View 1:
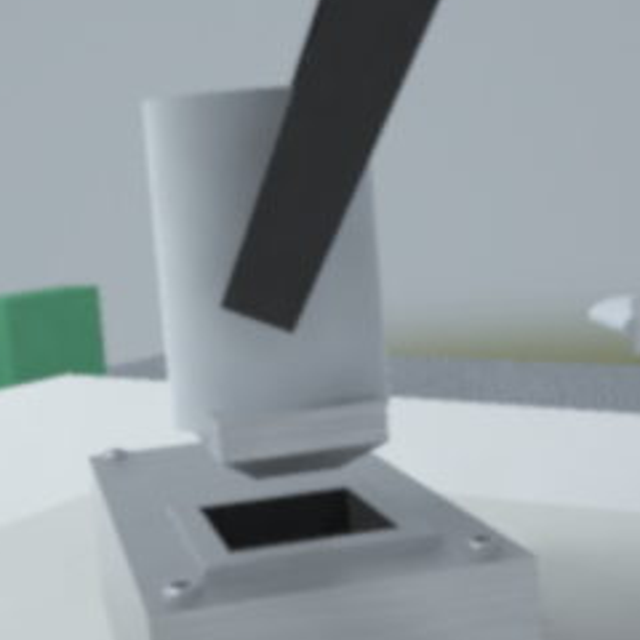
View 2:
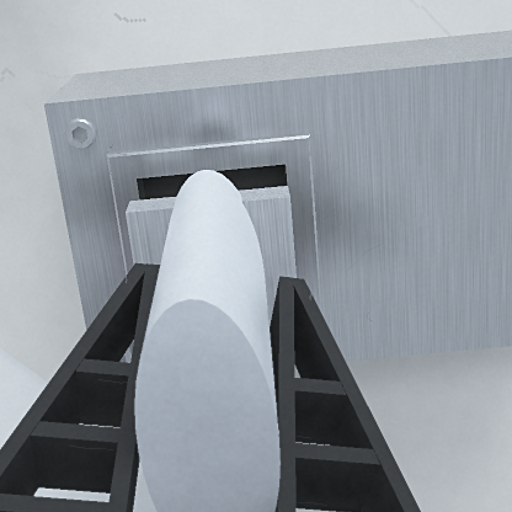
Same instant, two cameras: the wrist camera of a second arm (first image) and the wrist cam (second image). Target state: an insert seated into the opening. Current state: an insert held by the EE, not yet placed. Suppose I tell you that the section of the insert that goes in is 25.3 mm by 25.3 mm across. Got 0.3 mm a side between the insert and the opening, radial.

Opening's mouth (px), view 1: (293, 516)
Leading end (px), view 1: (287, 465)
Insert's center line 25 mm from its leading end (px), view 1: (273, 306)
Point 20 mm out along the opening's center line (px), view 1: (282, 391)
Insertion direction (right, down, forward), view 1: [0.09, 0.99, 0.10]
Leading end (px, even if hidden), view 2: (217, 257)
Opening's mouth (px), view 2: (219, 241)
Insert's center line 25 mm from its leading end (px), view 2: (214, 318)
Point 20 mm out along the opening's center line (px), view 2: (216, 284)
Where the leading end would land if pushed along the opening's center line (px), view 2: (218, 240)
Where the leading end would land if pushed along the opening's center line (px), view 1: (291, 517)
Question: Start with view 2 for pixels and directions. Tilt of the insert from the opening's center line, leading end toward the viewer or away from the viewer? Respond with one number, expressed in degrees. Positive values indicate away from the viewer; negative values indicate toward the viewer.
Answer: 0
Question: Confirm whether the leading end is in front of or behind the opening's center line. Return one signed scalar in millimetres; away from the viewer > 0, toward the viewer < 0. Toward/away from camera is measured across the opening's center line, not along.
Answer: 0
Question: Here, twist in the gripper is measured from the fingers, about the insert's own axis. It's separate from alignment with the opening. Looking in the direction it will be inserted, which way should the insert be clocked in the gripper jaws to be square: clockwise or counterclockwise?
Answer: Clockwise
